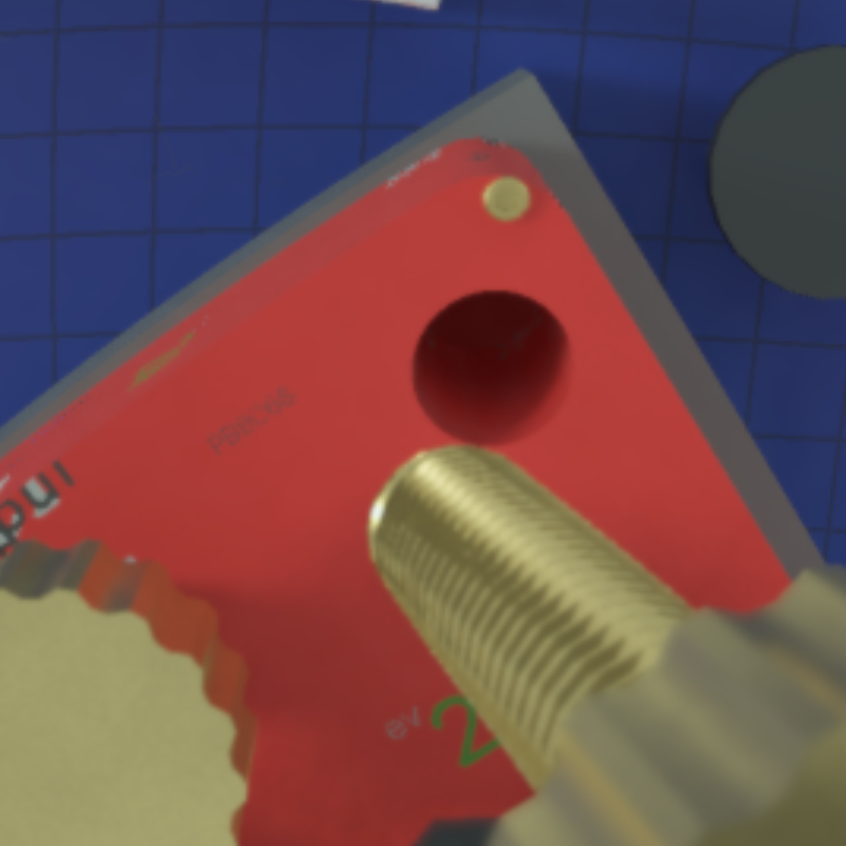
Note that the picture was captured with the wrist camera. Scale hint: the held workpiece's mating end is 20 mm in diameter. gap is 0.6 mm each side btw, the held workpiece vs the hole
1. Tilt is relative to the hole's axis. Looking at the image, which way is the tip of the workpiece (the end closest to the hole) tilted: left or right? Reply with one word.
left

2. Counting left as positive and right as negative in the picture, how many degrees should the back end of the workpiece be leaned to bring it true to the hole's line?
13.1°

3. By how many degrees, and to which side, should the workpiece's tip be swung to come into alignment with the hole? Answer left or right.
13.1 degrees, right

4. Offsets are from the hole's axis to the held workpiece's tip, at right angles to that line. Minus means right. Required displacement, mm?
-7.0 mm

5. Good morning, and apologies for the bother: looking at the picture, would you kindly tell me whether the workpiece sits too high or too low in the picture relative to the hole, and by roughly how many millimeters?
Too low, by 9.6 mm
